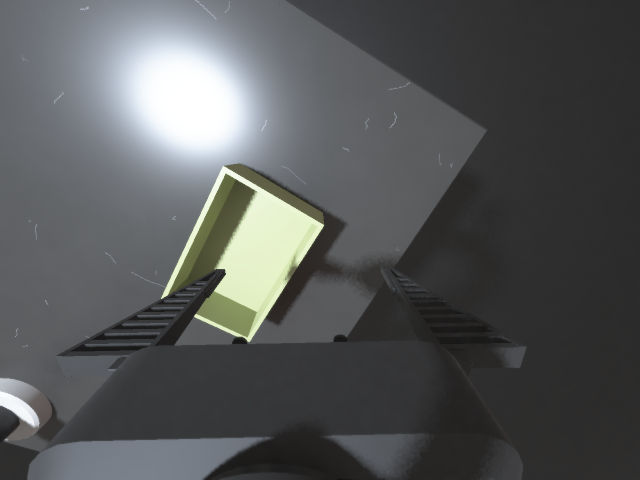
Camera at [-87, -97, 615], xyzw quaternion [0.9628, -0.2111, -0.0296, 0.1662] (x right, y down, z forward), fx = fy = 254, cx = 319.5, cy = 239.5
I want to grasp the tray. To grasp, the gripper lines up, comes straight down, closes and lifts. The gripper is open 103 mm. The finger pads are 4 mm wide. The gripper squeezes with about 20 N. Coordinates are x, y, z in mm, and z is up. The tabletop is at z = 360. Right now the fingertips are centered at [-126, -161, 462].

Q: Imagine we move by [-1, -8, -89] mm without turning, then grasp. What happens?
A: It swings in the fingers, since they grip too far from its center of mass.

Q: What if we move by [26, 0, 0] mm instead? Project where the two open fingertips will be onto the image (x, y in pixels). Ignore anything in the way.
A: [260, 256] and [418, 253]

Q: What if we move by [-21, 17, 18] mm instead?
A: [168, 275] and [344, 272]

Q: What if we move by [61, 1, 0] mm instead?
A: [307, 233] and [470, 230]

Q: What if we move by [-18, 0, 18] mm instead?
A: [190, 296] and [359, 293]
